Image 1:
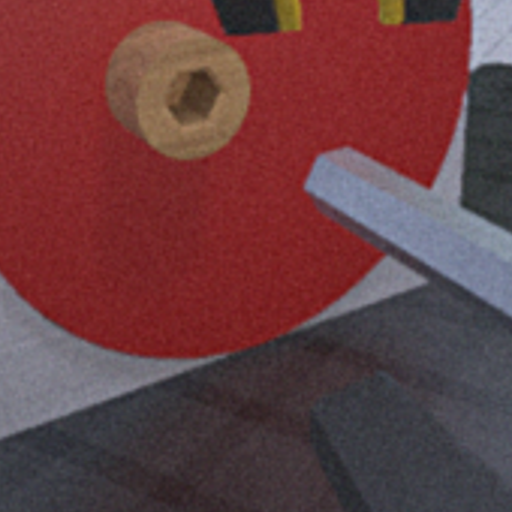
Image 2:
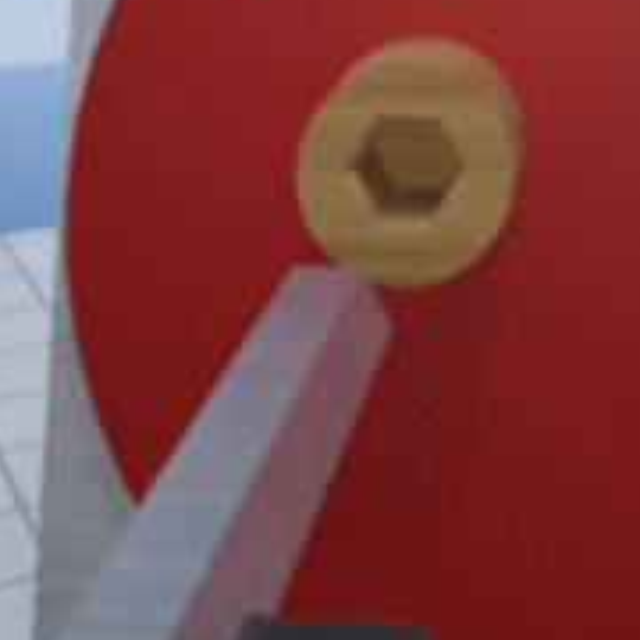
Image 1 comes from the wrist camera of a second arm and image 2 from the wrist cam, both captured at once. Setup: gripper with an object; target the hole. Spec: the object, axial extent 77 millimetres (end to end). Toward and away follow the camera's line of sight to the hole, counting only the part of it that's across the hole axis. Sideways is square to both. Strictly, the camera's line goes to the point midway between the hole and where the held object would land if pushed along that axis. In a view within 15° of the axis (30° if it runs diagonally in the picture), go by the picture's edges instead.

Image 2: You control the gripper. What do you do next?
It's lined up and straight, so push it straight in.
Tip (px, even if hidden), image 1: (331, 178)
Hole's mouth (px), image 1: (195, 99)
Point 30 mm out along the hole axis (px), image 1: (289, 154)
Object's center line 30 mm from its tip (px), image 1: (475, 262)
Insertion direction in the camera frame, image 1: [-0.57, -0.36, 0.74]
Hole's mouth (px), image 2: (405, 173)
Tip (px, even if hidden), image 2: (326, 324)
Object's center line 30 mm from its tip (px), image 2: (221, 524)
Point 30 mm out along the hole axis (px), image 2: (352, 276)
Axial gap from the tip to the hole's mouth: 41 mm
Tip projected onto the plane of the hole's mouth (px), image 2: (405, 172)
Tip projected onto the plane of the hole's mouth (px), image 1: (195, 99)

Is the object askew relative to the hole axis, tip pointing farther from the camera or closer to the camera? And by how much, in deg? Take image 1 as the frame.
Farther, 0.1°
